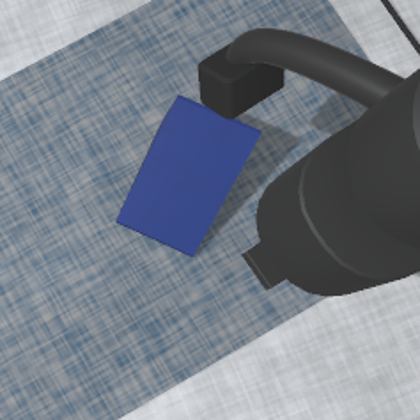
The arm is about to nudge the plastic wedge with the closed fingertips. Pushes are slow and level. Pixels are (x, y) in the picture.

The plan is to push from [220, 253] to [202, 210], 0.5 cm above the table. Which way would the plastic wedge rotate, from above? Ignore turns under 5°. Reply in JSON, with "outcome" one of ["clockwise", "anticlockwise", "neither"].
{"outcome": "clockwise"}
